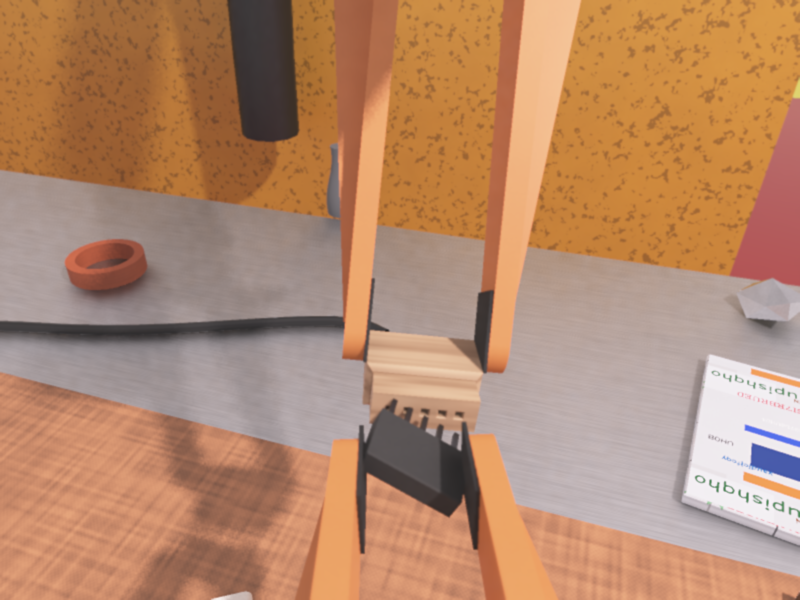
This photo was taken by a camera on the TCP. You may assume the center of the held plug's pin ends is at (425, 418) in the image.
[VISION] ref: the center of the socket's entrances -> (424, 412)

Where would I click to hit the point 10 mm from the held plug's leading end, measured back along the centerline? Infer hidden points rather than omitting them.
(417, 450)
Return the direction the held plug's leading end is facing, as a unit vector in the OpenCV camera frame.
[0.19, -0.43, 0.88]
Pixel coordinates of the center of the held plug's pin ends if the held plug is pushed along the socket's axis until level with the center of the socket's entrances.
(424, 413)
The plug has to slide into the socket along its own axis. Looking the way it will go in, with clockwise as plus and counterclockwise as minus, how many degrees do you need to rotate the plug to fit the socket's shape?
-20.8°
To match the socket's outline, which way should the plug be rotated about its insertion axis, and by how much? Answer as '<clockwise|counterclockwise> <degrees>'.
counterclockwise 20.8
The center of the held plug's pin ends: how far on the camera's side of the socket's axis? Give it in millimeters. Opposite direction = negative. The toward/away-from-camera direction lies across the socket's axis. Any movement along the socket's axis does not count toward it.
0
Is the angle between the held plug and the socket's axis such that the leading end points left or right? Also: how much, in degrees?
Right, 12.2°
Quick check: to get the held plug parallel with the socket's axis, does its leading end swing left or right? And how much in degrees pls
Left, 12.2°
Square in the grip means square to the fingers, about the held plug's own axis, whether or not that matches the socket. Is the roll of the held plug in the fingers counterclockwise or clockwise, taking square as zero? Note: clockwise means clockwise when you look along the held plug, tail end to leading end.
Clockwise
